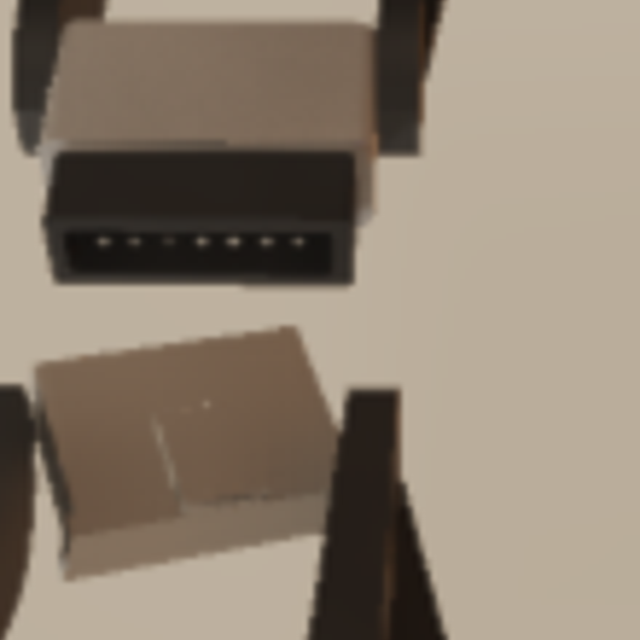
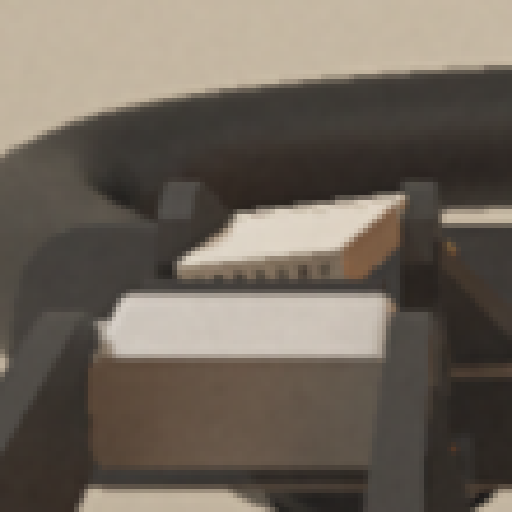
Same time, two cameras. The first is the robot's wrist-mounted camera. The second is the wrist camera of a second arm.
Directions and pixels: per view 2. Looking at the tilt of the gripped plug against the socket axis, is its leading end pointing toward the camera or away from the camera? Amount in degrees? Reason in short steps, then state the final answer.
Leading end at (261, 276)
10 mm back along its center line: (297, 248)
If it were straight, that would be at (270, 247)
The difference has a component of 8.6 px toward the camera
At about 7.32 px/mm, that's 8.6 / 7.32 = 1.2 mm
Its tail end leans asin(1.2 / 10) = 7° that way, so its leading end points away from the camera
So: away, 7°
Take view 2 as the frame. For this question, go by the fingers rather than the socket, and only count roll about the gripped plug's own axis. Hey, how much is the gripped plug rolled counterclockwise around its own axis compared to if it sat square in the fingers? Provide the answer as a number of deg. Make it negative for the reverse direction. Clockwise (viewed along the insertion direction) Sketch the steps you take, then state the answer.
Across its leading end, its midline runs from (255, 255) to (266, 297)
Square in the fingers, that would run from (260, 256) to (261, 297)
So it's rolled about 14° clockwise
So: -14
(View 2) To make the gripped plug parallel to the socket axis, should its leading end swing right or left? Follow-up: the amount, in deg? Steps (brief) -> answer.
Leading end at (261, 276)
10 mm back along its center line: (297, 248)
If it were straight, that would be at (270, 247)
The difference has a component of 26.6 px right
At about 7.78 px/mm, that's 26.6 / 7.78 = 3.4 mm
Its tail end leans asin(3.4 / 10) = 20° that way, so its leading end points left
So: right, 20°
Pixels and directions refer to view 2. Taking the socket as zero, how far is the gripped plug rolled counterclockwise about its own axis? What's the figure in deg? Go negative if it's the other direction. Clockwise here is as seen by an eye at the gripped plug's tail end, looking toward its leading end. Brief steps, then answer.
Across its leading end, its midline runs from (255, 255) to (266, 297)
Matched to the socket, that would run from (260, 256) to (261, 297)
So it's rolled about 14° clockwise
So: -14
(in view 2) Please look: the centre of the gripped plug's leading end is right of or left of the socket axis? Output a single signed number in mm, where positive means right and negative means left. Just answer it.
-2.0
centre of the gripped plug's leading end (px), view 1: (163, 362)
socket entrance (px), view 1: (199, 253)
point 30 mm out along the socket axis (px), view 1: (163, 542)
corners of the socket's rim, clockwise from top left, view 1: (61, 231), (332, 232), (335, 275), (69, 274)
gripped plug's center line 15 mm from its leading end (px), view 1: (210, 502)
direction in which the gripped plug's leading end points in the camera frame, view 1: [-0.36, -0.63, 0.69]
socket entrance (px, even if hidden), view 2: (266, 317)
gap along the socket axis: 12.0 mm
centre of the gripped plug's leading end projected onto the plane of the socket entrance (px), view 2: (249, 316)
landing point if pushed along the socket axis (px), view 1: (178, 254)
